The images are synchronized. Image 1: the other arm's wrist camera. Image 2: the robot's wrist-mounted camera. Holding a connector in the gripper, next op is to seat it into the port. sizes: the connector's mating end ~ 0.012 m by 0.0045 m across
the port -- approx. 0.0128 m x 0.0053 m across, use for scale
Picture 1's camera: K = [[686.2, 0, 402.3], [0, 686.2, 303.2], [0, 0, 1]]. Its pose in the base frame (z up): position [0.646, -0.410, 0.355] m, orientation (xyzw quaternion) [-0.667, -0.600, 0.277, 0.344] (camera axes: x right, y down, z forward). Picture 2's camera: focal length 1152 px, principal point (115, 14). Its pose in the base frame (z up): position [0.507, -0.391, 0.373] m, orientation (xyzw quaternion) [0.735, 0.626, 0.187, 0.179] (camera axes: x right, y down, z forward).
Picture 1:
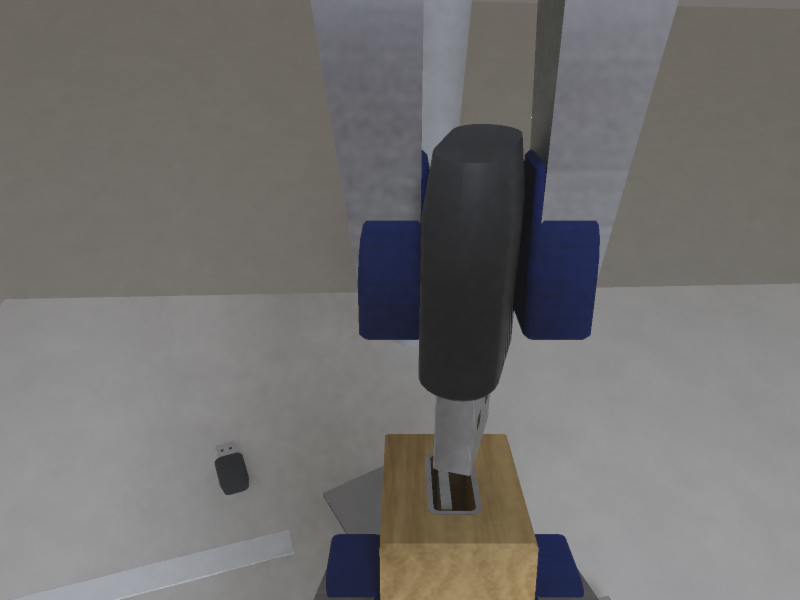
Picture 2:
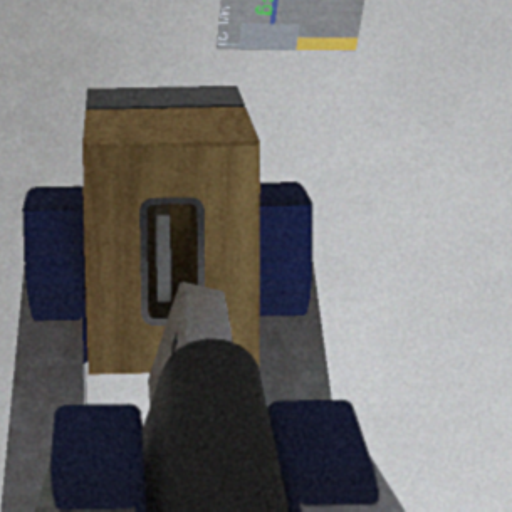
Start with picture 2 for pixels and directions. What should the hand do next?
Swing the connector's tail end 8.8° to the near side, pivoting on its tip. Twist it 16.1° counterclockwise, as seen from its tail end. Shift the connector 4.2 mm to the near side. Then push it straight in.

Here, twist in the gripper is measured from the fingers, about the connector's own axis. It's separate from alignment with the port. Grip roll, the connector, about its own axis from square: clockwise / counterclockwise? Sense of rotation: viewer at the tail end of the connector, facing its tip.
Clockwise

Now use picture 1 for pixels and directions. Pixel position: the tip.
(461, 441)

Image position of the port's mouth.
(451, 481)

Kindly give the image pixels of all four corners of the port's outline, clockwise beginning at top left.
(429, 455), (467, 455), (476, 511), (433, 511)

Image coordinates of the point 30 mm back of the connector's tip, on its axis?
(475, 210)

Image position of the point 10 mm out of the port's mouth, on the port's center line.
(453, 414)

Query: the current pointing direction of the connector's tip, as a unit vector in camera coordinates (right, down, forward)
[-0.01, 0.88, 0.47]

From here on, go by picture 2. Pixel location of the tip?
(185, 336)

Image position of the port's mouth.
(172, 261)

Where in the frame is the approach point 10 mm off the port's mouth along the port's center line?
(177, 304)

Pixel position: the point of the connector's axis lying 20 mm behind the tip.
(202, 484)

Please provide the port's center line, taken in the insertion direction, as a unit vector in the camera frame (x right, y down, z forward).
[0.00, -0.20, 0.98]

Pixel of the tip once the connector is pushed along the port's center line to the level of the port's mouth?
(180, 298)

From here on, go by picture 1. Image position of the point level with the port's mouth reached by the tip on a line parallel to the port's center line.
(460, 500)

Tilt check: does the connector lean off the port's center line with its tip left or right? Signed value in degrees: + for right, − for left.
-1.2

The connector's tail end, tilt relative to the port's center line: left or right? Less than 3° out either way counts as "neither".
neither

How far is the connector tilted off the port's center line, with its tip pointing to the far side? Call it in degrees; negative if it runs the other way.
8.8

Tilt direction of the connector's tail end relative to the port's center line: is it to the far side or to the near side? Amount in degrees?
Near side, 8.8°

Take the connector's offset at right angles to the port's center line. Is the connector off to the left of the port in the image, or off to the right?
It's off to the right.

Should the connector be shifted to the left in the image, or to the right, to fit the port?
It should be shifted to the left.
